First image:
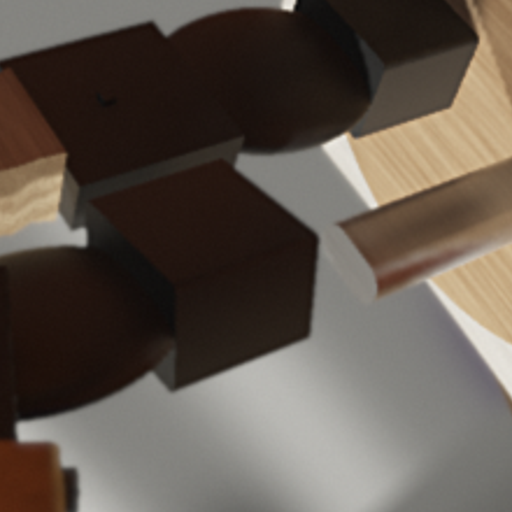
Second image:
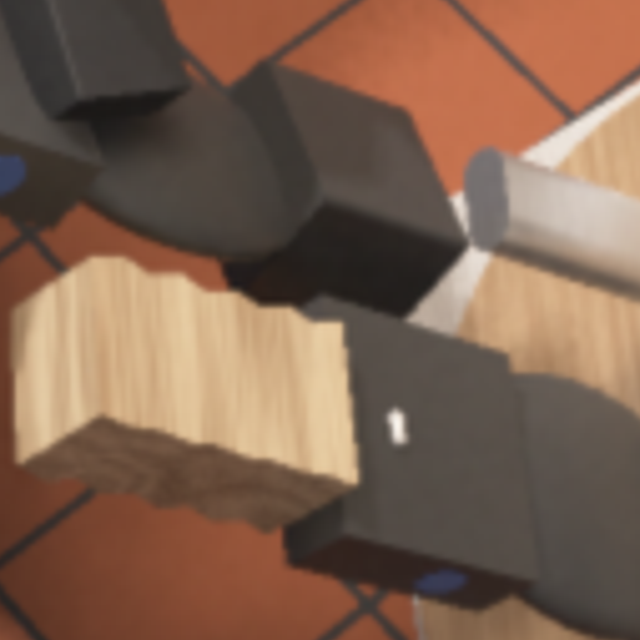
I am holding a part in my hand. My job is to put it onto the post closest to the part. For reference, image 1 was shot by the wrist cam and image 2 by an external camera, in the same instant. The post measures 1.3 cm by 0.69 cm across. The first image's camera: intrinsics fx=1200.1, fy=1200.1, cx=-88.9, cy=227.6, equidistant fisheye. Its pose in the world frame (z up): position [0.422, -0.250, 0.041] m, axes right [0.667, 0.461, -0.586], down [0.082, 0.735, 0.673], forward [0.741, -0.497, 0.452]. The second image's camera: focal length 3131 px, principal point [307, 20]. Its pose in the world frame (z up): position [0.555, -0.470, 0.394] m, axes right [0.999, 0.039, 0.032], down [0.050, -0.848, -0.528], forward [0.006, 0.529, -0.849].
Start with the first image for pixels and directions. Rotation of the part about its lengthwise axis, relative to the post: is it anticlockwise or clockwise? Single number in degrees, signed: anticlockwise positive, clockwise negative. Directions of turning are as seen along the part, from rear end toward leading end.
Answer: 19
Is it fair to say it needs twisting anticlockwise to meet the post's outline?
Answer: No
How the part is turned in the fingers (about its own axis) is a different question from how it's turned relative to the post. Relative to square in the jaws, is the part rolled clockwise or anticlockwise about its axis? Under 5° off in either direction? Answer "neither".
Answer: anticlockwise
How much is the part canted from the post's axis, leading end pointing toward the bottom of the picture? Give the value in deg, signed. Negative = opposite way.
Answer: 0
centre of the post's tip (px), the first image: [349, 263]
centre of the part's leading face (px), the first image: [266, 246]
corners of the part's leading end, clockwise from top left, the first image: [220, 154], [322, 234], [311, 342], [217, 256]
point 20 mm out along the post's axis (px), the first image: [229, 309]
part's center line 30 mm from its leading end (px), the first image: [67, 316]
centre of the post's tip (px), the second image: [486, 199]
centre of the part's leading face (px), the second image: [395, 225]
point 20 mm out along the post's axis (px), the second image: [355, 153]
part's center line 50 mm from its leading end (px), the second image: [34, 105]
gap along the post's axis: 11.8 mm
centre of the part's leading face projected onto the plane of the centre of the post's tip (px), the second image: [472, 251]
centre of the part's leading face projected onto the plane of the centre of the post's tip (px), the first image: [334, 221]
